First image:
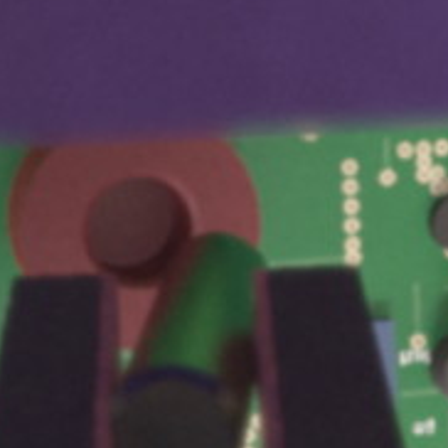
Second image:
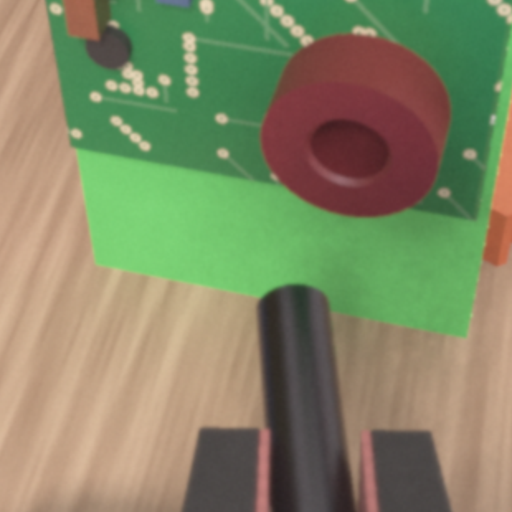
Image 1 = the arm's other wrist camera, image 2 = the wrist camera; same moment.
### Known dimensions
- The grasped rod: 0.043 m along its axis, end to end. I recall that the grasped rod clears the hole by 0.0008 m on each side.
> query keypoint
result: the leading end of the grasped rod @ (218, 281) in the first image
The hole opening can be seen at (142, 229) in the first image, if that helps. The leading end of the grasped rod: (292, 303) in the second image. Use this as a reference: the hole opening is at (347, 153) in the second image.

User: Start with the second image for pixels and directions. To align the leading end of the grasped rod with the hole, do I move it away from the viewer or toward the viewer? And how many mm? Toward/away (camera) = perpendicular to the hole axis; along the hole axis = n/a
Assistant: Toward, 0.2 mm
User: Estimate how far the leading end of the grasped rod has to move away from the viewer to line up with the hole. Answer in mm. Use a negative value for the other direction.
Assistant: -0.2
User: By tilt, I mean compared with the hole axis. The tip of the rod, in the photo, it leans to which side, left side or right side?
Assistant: left
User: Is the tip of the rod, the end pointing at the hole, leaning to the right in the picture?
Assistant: No
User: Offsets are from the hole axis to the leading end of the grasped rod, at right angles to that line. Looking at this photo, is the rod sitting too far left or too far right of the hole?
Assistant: It's sitting too far left.
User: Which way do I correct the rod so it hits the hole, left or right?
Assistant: right
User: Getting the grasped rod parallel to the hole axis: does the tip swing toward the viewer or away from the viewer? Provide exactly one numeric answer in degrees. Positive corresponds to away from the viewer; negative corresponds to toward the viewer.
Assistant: -5
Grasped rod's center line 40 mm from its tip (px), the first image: (177, 423)
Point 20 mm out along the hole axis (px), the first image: (188, 265)
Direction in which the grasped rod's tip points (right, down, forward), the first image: [0.13, -0.10, 0.99]
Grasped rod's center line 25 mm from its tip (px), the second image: (309, 475)
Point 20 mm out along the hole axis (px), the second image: (314, 259)
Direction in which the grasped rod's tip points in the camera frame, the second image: [-0.05, -0.73, 0.68]
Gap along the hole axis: 27.8 mm
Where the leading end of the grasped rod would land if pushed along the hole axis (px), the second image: (341, 152)
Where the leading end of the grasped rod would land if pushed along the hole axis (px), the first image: (150, 228)
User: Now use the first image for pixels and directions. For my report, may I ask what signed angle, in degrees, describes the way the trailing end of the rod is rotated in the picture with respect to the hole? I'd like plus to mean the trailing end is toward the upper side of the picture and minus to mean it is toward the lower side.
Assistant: -2°
